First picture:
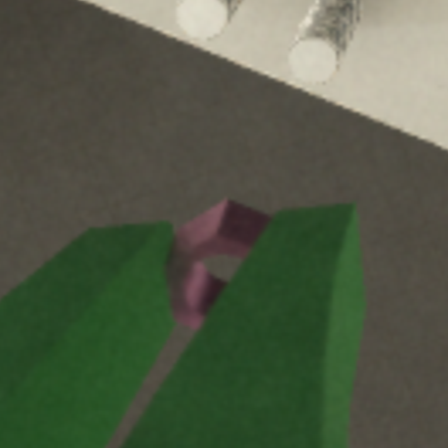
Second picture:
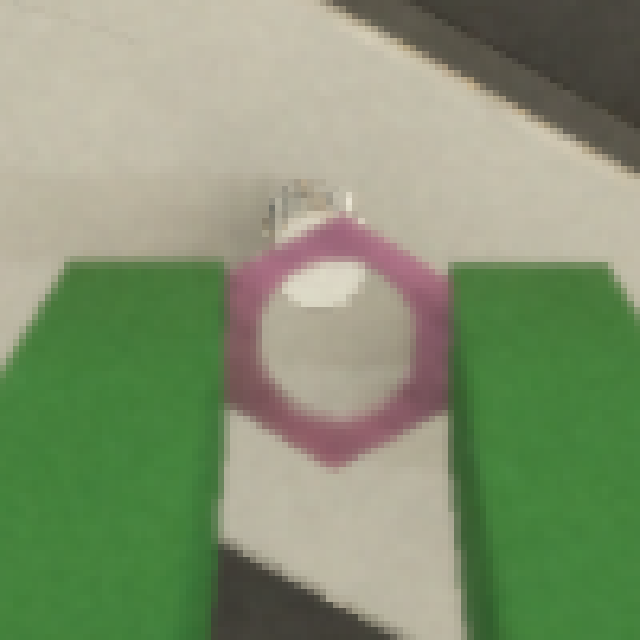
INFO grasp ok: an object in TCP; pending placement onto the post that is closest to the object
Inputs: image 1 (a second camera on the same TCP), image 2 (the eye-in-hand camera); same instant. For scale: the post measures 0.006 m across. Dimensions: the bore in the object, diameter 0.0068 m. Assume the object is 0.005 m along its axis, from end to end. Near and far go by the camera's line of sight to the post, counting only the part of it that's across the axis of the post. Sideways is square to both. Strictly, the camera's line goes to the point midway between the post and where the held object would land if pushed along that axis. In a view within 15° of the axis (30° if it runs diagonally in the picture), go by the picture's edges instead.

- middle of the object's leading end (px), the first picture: [236, 250]
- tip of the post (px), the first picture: [312, 61]
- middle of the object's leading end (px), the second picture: [337, 335]
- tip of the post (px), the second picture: [318, 261]
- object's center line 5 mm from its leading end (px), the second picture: [337, 342]
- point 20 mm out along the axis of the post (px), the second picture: [327, 320]
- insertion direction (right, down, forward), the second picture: [-0.02, -0.10, 0.99]
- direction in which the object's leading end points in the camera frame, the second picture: [0.01, 0.02, 1.00]
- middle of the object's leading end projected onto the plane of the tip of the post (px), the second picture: [319, 228]
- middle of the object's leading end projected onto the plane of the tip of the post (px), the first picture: [314, 77]

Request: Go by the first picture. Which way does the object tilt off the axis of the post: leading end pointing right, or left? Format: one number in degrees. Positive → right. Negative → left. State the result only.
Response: -5

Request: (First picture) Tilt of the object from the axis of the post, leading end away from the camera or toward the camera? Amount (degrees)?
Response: 5 deg toward

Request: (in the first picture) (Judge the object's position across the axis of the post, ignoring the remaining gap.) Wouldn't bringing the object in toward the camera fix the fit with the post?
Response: Yes

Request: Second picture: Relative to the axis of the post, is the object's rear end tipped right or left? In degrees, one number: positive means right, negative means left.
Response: -2

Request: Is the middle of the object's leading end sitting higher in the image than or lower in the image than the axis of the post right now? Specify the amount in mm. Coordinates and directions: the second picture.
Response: 2 mm higher

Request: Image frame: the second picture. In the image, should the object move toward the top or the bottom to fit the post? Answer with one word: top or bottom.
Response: bottom
